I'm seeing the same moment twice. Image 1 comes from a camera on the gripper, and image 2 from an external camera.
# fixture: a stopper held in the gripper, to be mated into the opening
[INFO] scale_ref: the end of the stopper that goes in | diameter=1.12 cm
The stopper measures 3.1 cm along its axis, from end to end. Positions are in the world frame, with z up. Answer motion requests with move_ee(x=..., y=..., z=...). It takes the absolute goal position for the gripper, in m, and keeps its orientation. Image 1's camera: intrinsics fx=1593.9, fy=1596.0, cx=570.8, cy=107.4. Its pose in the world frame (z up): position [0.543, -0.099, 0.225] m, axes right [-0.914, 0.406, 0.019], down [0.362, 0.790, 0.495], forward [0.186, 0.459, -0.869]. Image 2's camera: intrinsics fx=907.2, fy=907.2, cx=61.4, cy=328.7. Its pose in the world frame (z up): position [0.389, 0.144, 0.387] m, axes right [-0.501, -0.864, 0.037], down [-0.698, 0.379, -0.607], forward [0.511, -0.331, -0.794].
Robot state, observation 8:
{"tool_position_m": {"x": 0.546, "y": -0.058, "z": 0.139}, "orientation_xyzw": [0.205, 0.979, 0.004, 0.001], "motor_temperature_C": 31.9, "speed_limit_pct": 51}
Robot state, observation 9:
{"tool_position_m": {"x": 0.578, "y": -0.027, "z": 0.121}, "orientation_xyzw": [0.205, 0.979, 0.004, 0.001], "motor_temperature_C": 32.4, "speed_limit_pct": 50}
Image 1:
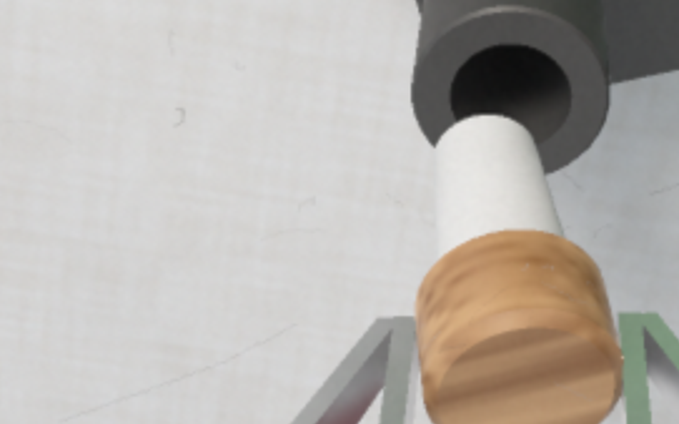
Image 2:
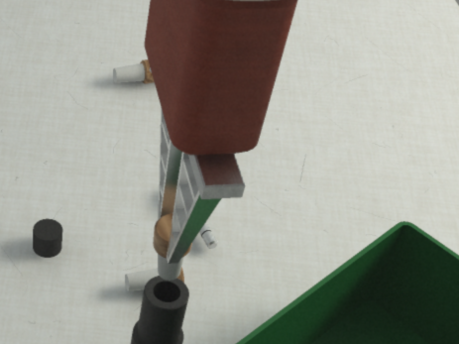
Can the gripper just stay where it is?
move_ee(x=0.578, y=-0.027, z=0.121)
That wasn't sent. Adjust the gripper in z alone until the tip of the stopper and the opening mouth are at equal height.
move_ee(x=0.578, y=-0.027, z=0.110)
